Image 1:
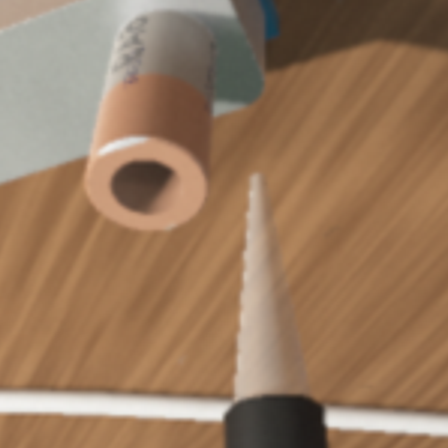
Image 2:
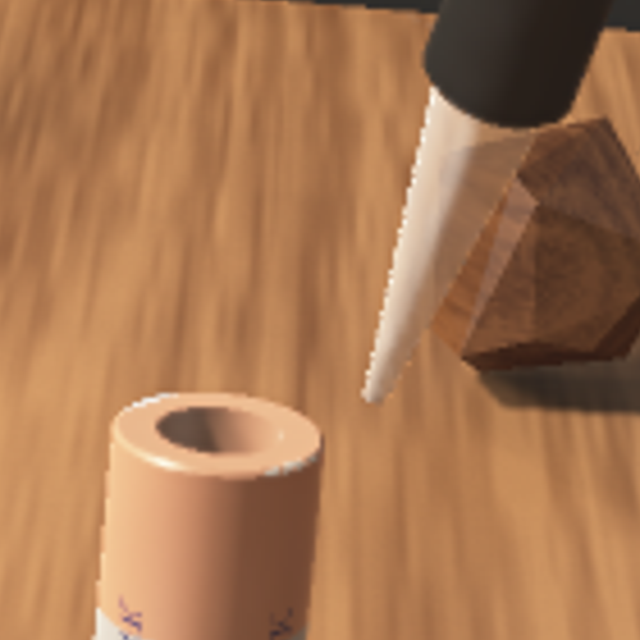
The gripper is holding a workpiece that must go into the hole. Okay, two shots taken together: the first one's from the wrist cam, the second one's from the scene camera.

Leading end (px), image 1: x=258, y=176
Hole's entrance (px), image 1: x=146, y=187
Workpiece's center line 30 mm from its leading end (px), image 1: x=272, y=383
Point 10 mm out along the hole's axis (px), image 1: x=140, y=236
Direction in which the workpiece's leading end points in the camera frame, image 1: [-0.07, -0.90, 0.42]
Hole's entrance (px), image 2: x=219, y=430
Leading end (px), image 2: x=375, y=397
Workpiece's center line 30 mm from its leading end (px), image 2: x=483, y=116
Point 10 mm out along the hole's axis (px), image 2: x=229, y=317
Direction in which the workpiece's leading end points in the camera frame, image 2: [-0.29, 0.82, 0.50]
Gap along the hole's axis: 0.5 mm
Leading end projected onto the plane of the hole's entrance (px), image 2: x=374, y=402
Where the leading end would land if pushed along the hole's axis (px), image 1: x=258, y=174
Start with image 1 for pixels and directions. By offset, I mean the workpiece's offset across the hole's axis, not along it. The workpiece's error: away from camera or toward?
Toward the camera.
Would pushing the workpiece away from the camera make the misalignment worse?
No
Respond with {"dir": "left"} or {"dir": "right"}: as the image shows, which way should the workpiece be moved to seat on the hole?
{"dir": "left"}
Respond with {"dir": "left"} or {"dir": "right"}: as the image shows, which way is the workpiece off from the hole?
{"dir": "right"}
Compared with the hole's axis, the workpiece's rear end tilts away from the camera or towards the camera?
Away
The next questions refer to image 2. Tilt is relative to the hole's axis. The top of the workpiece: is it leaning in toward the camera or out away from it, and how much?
In toward the camera, 16 degrees
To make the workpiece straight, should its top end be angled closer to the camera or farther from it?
It should be angled farther from the camera.
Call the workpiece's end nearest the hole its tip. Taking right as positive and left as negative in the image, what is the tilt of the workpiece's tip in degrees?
-12°
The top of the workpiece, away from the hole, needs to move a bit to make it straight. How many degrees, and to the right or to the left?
12° to the left
